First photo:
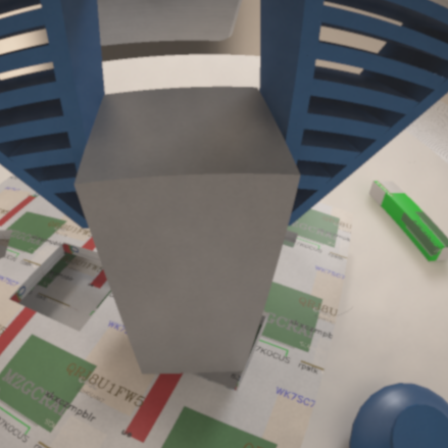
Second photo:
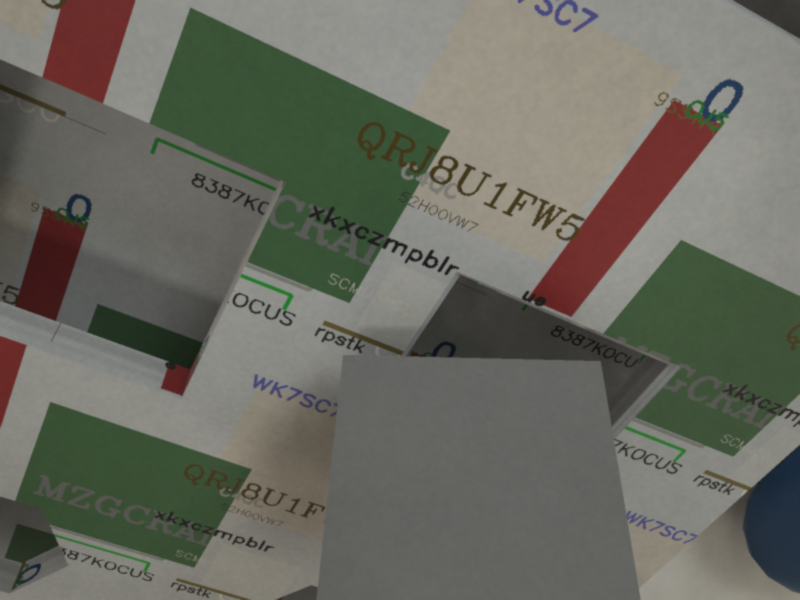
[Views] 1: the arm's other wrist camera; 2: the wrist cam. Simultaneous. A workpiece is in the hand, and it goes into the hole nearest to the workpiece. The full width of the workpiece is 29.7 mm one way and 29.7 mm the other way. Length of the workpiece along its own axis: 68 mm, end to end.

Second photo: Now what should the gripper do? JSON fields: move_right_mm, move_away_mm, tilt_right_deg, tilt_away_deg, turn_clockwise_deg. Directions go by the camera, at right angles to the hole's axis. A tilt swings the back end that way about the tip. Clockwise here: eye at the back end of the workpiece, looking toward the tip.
{"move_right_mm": 5.5, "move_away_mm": -0.4, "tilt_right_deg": 3, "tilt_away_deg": -8, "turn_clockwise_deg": 27}
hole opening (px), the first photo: (208, 332)
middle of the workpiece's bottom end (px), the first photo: (191, 327)
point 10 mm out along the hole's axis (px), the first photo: (209, 312)
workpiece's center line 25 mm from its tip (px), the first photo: (190, 279)
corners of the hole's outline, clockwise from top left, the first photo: (185, 286), (266, 314), (234, 388), (143, 350)
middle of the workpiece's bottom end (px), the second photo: (464, 434)
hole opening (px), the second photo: (505, 407)
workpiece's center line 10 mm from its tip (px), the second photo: (466, 502)
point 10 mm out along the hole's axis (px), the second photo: (512, 464)
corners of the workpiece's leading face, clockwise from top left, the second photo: (342, 354), (600, 361), (566, 500), (353, 494)
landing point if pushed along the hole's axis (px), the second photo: (463, 413)
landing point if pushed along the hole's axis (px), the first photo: (191, 335)
